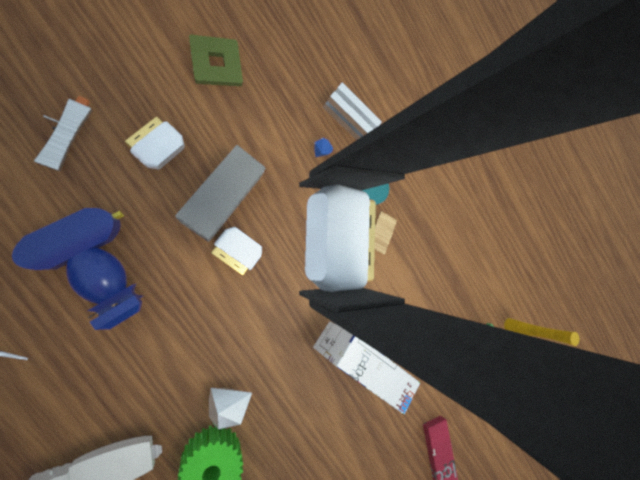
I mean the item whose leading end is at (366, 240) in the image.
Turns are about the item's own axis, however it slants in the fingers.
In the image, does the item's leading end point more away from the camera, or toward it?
Away
